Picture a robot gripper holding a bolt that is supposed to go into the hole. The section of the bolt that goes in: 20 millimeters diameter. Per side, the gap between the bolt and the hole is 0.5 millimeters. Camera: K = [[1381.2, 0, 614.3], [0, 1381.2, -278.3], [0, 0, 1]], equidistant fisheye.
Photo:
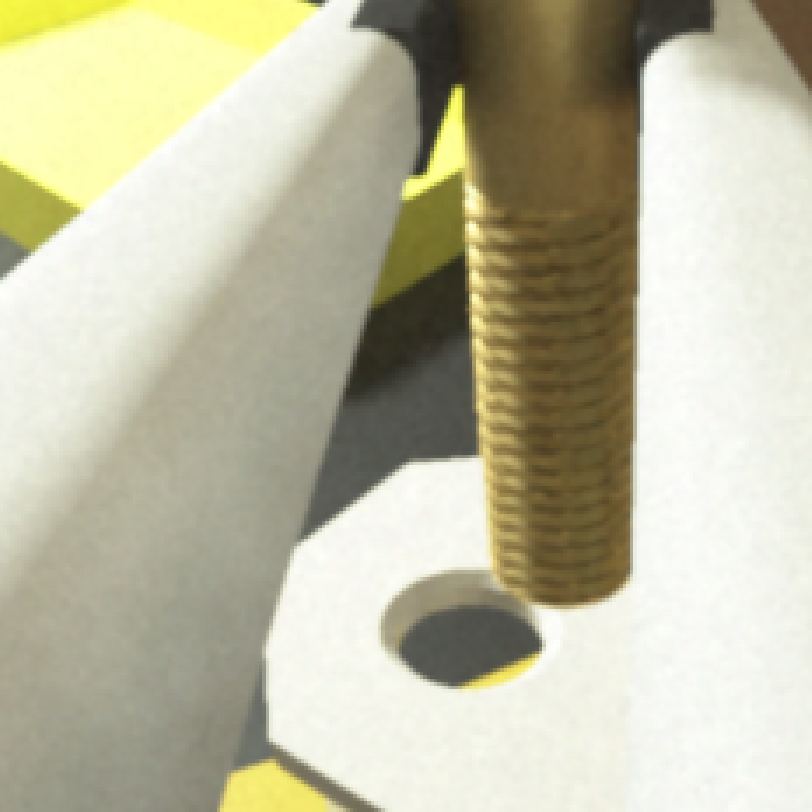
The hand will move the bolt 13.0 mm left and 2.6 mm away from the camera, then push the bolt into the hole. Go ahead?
Yes. It's already straight, so go ahead.

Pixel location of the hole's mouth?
(470, 627)

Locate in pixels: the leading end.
(564, 562)

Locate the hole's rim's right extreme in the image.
(546, 625)

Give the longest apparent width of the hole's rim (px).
153 px

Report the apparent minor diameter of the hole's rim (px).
103 px

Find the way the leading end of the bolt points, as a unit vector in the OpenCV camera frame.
[0.01, 0.99, 0.16]

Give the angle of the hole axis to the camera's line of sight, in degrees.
43°

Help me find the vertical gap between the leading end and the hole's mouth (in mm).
15.3 mm

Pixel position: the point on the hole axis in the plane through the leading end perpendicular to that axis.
(464, 551)

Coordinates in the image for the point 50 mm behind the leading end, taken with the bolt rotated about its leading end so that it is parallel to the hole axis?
(560, 249)

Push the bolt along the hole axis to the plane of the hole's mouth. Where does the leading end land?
(566, 638)
